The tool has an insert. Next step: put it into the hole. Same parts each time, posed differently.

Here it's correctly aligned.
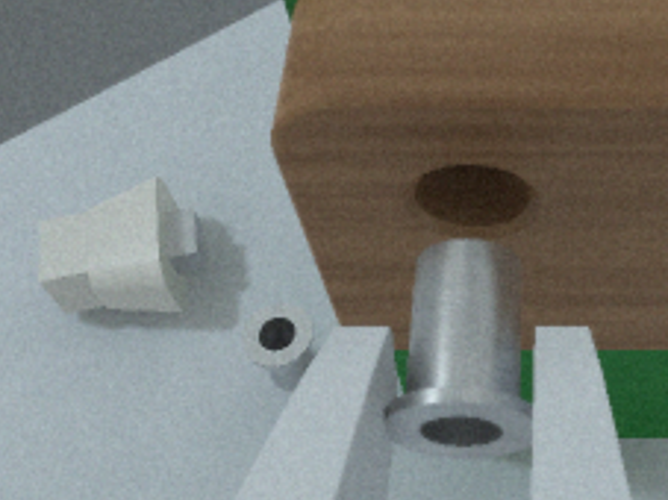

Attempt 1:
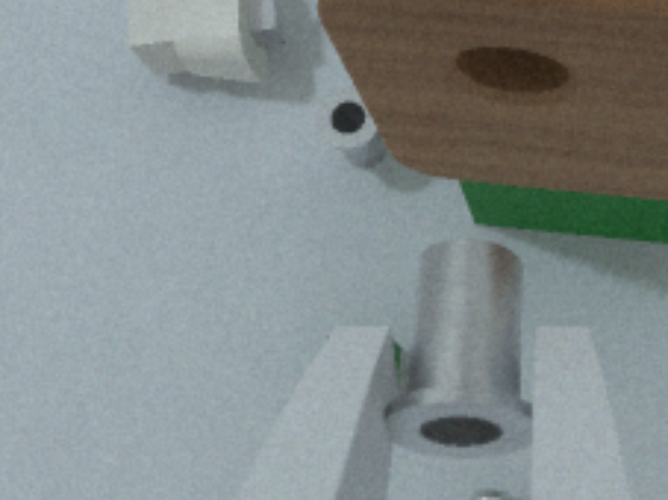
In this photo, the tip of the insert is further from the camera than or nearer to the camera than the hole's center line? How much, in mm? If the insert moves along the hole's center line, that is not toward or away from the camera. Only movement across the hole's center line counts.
Nearer, 0.6 mm
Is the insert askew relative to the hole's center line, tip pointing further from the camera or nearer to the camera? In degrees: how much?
Further, 16°
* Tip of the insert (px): (469, 266)

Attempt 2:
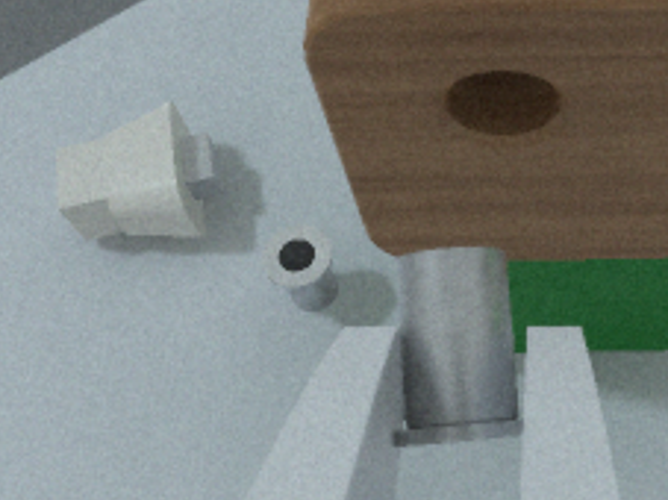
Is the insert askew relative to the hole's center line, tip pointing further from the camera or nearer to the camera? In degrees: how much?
Nearer, 17°
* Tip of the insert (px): (451, 256)

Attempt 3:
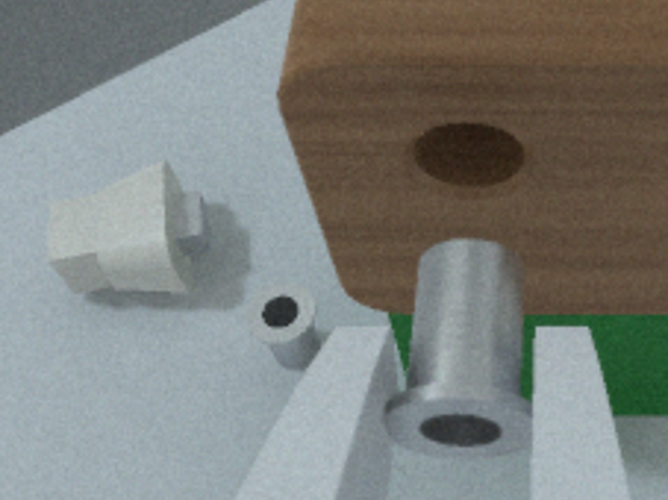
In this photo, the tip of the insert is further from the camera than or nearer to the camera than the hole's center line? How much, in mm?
Nearer, 2.1 mm
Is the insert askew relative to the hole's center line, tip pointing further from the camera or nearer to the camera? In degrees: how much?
Further, 1°
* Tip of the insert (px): (472, 267)

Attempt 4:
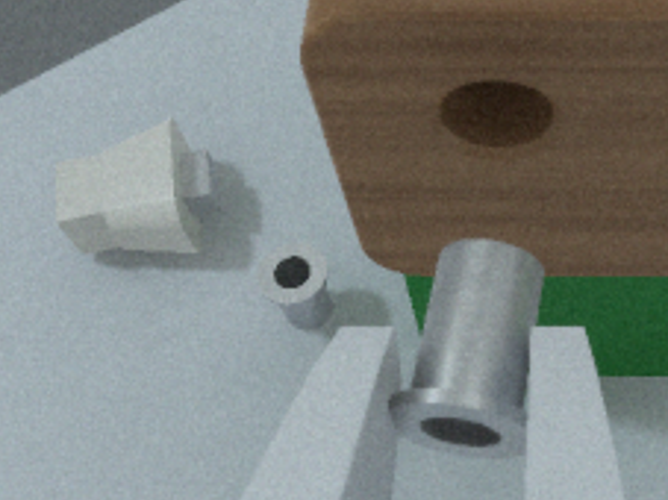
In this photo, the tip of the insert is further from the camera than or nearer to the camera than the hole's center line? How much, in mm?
Further, 3.5 mm
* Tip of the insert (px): (491, 265)

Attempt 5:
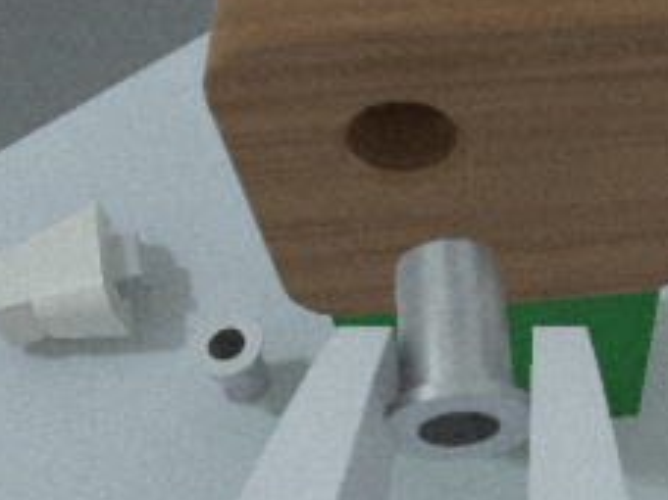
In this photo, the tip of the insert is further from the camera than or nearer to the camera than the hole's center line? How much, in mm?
Further, 0.3 mm
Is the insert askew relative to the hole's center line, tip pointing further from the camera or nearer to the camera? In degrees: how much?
0°
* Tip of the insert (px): (448, 269)
